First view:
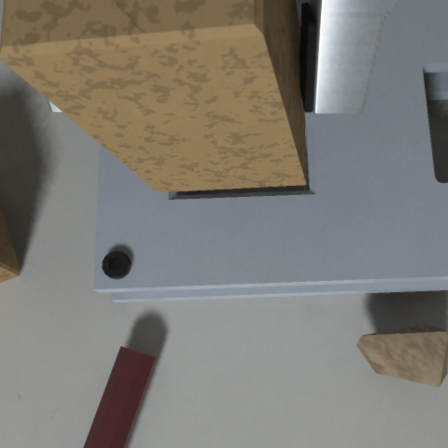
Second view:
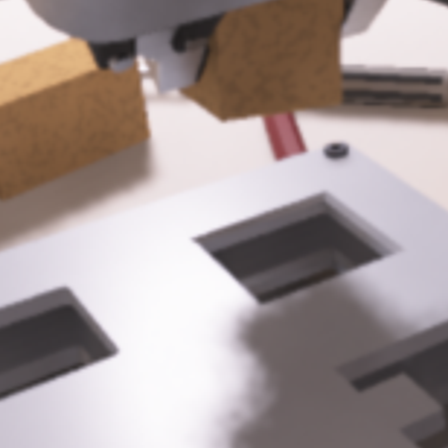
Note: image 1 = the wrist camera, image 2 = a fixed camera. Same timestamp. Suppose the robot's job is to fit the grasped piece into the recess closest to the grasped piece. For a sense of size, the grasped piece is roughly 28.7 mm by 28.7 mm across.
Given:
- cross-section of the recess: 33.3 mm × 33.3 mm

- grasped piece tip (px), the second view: (254, 97)
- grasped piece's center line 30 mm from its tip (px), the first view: (190, 39)
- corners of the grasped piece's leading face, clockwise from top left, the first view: (166, 61), (299, 50), (302, 182), (163, 189)
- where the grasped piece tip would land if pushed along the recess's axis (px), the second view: (270, 221)
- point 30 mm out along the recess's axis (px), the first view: (232, 65)
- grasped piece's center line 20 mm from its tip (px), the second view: (252, 8)
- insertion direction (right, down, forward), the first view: [0.01, 0.25, 0.97]
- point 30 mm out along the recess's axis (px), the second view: (281, 123)
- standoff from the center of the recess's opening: 31.8 mm
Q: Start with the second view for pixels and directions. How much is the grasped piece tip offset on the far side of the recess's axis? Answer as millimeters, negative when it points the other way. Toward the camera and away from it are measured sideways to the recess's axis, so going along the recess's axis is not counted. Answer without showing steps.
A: 11.9
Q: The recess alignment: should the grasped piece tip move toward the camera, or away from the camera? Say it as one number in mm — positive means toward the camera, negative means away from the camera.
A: 11.9
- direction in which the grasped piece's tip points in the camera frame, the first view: [0.14, 0.20, 0.97]
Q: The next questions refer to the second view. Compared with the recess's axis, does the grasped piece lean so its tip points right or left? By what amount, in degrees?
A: left, 6.0 degrees
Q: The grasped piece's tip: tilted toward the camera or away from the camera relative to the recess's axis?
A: toward
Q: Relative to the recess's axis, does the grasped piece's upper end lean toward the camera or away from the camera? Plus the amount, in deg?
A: away, 5.8 degrees
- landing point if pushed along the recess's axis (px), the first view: (240, 176)
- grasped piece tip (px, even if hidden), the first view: (231, 119)
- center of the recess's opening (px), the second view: (295, 244)
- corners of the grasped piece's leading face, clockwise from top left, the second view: (173, 88), (283, 73), (336, 105), (221, 123)
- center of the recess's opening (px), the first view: (240, 128)
